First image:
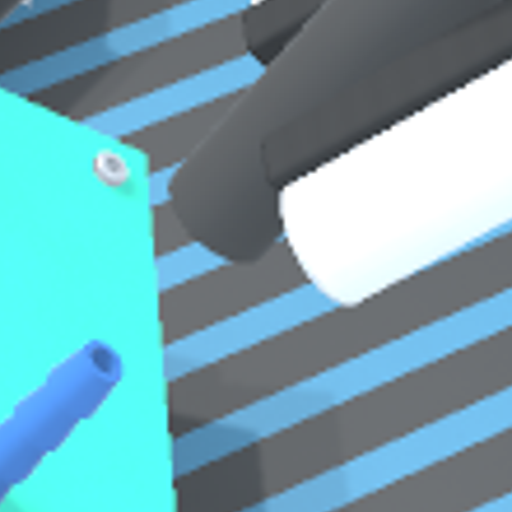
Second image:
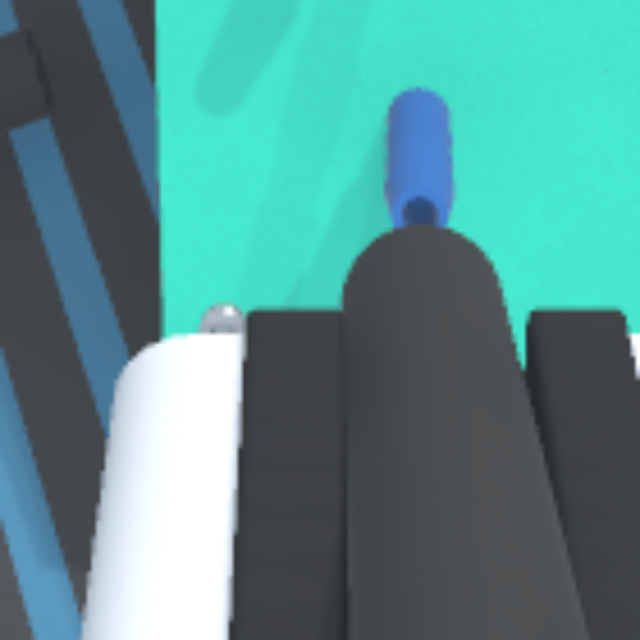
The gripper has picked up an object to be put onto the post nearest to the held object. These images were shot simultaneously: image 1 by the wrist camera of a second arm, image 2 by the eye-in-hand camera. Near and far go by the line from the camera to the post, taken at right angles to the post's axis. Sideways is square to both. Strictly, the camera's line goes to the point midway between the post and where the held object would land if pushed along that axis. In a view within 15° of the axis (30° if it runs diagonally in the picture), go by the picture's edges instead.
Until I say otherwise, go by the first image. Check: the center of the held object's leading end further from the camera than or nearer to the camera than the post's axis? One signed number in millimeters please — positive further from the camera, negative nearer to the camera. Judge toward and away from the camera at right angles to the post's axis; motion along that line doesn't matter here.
-1.4
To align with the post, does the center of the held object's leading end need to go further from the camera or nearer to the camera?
further
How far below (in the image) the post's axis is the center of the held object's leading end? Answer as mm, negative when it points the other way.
-2.1
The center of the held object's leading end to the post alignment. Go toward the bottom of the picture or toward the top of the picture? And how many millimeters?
down, 2.1 mm
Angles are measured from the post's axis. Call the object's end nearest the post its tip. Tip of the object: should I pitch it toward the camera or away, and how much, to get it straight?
Away, 2°
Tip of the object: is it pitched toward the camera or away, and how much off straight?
Toward, 2°
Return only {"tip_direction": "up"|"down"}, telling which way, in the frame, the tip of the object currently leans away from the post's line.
{"tip_direction": "down"}
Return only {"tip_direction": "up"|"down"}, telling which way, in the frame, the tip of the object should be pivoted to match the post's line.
{"tip_direction": "up"}
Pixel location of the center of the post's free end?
[104, 360]
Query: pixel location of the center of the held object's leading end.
[216, 216]
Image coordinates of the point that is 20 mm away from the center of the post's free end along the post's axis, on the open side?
[238, 230]
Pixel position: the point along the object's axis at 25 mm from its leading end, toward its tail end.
[390, 24]
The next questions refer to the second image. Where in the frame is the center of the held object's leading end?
[422, 303]
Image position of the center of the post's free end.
[420, 215]
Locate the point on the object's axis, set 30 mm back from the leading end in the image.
[459, 577]
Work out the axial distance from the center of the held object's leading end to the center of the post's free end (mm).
20.3 mm
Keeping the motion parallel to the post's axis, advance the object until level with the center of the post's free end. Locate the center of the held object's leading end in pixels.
[420, 182]
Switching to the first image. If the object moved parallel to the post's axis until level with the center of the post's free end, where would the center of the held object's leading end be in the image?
[81, 350]
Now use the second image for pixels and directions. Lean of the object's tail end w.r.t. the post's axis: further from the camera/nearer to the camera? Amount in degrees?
nearer, 1°
